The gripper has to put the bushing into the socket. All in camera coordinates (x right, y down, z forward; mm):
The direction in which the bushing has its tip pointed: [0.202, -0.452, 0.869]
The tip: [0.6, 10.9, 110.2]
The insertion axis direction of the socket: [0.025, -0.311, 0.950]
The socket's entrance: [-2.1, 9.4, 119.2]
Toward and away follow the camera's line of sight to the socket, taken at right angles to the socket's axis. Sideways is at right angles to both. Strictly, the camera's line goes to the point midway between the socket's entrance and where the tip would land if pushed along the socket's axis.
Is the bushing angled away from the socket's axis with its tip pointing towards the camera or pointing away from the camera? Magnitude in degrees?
10 degrees towards

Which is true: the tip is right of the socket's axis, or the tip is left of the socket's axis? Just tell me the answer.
right

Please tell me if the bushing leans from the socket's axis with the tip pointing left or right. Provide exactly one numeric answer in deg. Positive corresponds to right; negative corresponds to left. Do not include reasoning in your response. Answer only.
+9

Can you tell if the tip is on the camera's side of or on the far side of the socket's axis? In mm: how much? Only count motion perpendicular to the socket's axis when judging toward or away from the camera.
2 mm to the camera's side
